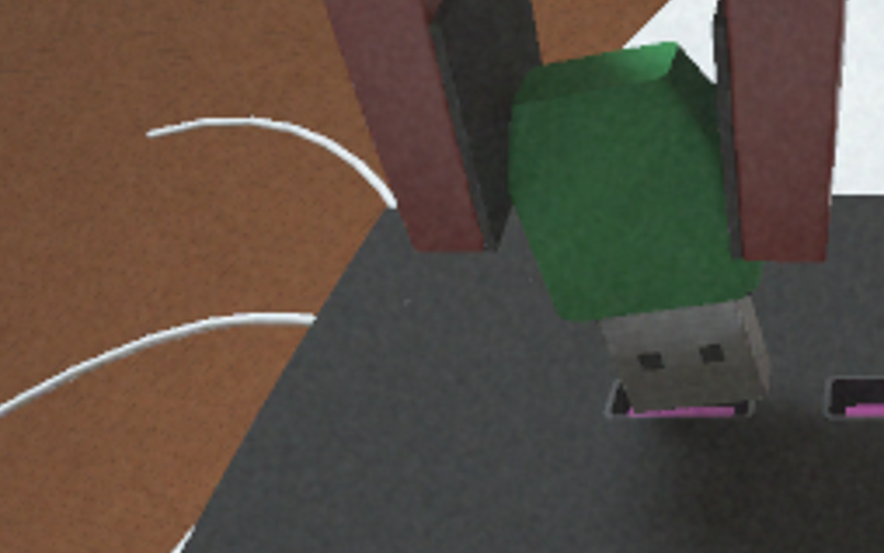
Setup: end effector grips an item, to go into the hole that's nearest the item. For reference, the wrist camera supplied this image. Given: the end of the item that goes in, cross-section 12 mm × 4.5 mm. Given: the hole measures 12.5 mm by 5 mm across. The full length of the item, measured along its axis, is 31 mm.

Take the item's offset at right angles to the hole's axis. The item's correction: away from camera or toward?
Away from the camera.

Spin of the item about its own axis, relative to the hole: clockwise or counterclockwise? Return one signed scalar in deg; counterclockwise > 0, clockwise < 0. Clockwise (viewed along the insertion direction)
0.4

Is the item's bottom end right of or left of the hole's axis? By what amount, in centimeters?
right, 0.2 cm

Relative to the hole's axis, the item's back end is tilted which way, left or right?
left

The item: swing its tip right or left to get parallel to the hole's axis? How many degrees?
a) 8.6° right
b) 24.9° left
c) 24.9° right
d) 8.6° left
d
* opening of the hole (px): [681, 398]
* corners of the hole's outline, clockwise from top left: [619, 380], [752, 380], [746, 415], [609, 415]
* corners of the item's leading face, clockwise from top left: [642, 382], [772, 365], [767, 400], [633, 416]
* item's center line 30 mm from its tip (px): [599, 85]
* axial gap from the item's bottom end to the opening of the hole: 0.3 cm
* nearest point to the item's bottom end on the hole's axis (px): [677, 372]
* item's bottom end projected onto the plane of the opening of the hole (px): [707, 416]
